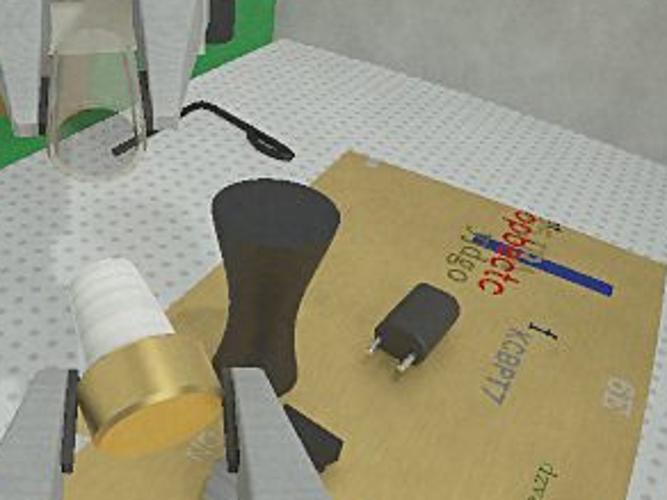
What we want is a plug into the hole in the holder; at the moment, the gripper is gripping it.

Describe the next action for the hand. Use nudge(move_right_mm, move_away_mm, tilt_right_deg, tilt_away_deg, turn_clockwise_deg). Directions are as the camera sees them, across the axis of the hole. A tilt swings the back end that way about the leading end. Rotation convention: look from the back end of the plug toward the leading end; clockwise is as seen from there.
nudge(0.0, -11.9, -16, -11, 0)
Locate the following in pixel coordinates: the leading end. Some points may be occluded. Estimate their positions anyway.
(102, 281)
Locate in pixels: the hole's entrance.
(96, 144)
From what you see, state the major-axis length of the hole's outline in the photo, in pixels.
85 px
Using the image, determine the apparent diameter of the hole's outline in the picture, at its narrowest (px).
69 px
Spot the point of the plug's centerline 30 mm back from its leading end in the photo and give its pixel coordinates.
(157, 415)
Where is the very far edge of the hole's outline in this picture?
(97, 177)
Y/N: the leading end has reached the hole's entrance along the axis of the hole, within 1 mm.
No
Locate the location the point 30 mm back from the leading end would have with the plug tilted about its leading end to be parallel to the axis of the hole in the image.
(108, 407)
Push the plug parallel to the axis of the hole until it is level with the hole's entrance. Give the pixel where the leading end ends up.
(98, 188)
